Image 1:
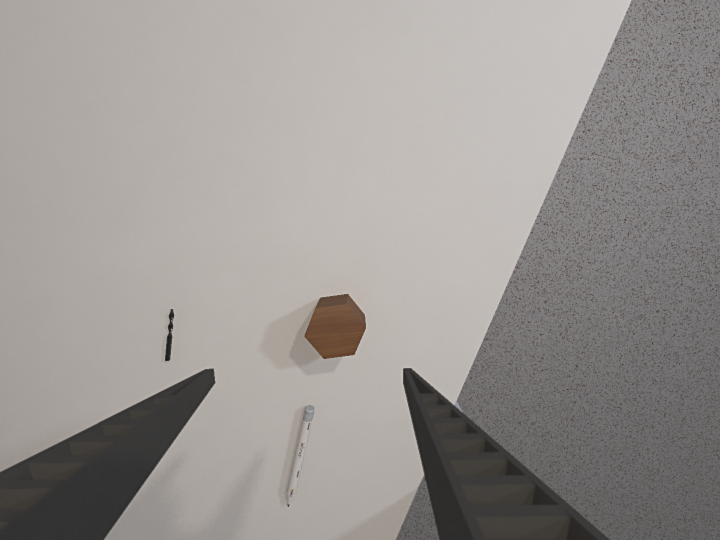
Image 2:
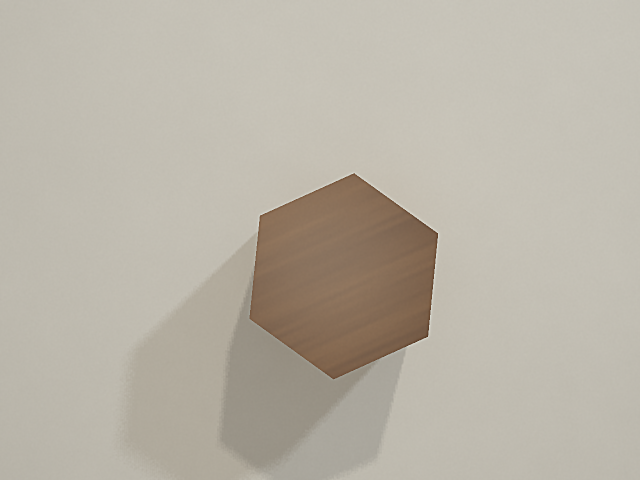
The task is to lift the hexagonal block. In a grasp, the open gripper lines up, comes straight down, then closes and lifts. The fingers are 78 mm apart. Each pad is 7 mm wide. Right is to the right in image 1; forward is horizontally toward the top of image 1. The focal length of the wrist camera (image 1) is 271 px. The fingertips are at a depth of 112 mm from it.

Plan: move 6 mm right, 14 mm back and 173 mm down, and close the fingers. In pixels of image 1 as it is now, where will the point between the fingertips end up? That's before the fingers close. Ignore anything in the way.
[343, 295]

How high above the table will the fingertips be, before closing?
15 mm

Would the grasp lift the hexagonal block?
No.

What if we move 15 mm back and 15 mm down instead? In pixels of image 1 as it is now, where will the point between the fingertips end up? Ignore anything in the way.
[315, 385]

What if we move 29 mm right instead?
[378, 375]

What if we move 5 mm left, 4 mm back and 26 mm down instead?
[307, 353]

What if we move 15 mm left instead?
[273, 375]

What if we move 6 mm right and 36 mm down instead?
[331, 338]

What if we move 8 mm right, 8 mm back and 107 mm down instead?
[342, 310]

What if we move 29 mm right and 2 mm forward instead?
[378, 370]
